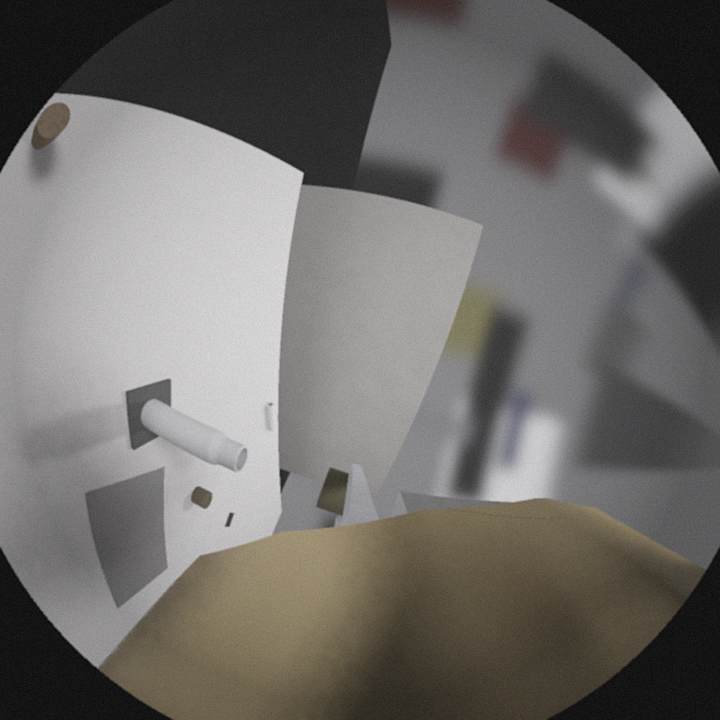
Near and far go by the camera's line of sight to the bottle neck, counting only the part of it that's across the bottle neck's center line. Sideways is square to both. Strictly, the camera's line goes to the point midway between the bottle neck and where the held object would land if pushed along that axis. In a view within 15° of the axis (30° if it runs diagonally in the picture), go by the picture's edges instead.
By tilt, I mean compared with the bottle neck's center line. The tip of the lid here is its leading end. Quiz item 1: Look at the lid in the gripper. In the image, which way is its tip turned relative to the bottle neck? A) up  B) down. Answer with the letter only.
A
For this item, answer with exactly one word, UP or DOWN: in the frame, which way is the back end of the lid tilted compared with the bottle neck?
DOWN
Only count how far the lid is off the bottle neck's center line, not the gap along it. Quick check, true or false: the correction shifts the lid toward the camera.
False
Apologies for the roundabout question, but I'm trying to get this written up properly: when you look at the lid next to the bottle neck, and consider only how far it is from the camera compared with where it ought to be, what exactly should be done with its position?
Move it farther from the camera
